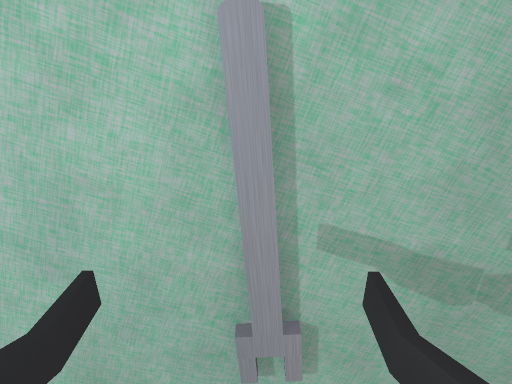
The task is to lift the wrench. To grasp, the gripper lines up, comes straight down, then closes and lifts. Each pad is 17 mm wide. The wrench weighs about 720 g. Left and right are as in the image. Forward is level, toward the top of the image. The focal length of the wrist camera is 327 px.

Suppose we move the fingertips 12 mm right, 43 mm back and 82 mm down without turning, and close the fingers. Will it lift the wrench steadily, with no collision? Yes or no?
Yes
